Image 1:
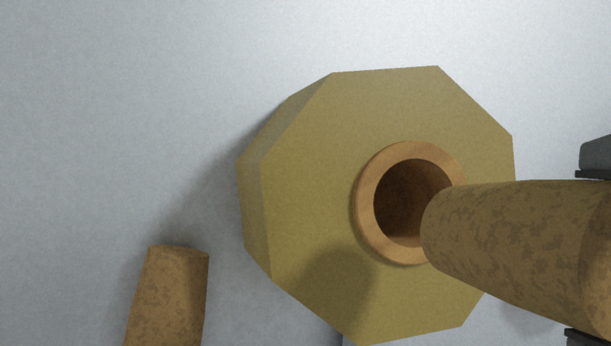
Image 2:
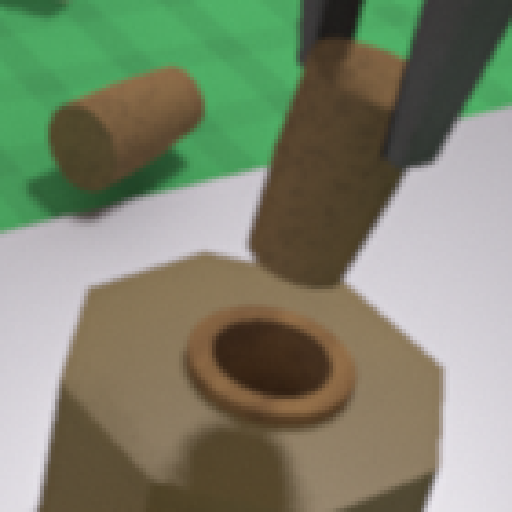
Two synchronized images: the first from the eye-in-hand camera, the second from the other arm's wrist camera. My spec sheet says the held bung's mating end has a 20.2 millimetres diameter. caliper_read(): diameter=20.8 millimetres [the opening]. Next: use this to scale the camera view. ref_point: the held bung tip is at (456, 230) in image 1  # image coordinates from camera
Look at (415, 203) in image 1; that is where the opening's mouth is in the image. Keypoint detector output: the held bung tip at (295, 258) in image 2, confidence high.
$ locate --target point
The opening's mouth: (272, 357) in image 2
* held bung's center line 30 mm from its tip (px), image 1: (603, 256)
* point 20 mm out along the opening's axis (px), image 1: (459, 210)
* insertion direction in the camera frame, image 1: [-0.25, -0.03, 0.97]
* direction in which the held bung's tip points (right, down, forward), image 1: [-0.43, -0.03, 0.90]
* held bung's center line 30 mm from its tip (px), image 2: (365, 99)
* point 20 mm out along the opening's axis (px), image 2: (295, 264)
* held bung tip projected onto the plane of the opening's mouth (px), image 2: (266, 373)
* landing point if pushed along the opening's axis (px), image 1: (402, 217)
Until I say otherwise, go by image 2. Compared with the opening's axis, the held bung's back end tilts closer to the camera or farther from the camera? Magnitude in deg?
farther, 7°
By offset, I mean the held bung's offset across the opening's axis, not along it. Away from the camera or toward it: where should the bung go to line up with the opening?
Away from it
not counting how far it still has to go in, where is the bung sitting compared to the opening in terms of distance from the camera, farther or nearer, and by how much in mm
nearer, 4 mm
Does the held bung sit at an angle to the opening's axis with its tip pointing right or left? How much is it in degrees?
left, 8°
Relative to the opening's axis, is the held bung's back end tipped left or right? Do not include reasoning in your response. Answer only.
right
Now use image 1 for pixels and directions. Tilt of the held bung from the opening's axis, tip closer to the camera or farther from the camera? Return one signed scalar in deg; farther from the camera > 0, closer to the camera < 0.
-11
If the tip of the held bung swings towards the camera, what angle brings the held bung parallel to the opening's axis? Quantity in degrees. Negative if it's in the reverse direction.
-11
